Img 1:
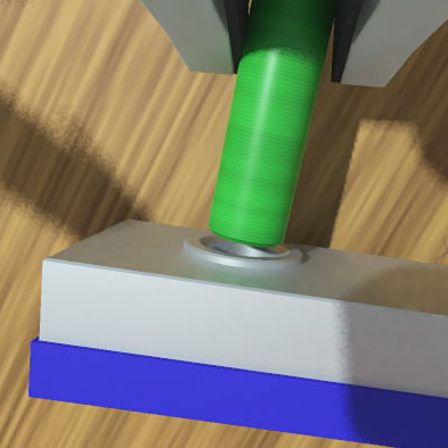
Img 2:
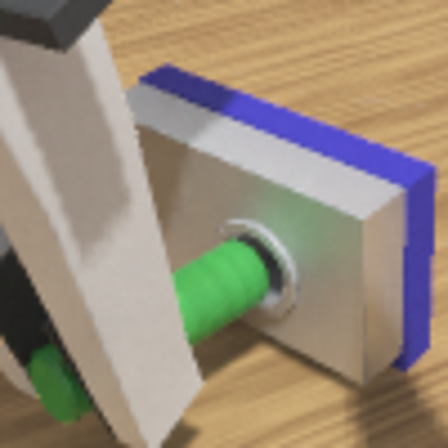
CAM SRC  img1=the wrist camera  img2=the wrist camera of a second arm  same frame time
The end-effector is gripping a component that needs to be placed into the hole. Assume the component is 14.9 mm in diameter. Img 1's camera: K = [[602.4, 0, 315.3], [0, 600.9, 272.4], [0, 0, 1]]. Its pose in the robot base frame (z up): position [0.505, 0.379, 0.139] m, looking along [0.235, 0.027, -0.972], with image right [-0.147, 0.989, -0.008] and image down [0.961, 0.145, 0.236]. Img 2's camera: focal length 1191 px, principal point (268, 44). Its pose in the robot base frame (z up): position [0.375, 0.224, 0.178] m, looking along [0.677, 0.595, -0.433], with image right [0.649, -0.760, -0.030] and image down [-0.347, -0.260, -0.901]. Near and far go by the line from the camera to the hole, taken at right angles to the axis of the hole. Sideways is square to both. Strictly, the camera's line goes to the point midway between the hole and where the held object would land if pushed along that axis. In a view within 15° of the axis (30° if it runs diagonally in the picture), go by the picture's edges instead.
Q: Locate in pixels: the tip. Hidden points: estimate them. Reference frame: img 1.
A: (245, 237)
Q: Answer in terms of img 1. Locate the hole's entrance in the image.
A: (244, 245)
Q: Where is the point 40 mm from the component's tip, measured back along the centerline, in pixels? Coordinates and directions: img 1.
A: (290, 22)
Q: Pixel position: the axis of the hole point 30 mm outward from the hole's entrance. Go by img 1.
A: (264, 88)
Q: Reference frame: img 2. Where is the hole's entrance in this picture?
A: (253, 269)
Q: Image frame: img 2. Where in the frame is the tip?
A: (247, 269)
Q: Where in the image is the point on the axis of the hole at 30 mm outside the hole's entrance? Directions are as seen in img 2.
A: (154, 341)
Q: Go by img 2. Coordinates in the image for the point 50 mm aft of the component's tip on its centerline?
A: (56, 386)
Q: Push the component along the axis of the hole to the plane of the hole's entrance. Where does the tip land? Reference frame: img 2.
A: (252, 265)
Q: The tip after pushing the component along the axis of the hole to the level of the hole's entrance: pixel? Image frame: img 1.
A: (244, 246)
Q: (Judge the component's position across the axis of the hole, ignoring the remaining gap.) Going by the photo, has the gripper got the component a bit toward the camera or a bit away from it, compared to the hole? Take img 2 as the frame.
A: A bit toward the camera, 1 mm.
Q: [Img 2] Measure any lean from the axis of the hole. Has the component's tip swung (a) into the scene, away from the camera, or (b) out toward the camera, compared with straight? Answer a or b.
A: b
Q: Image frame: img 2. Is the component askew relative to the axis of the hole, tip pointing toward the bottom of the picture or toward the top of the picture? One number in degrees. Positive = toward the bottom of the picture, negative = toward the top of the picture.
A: 4
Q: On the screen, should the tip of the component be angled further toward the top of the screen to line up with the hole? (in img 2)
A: Yes
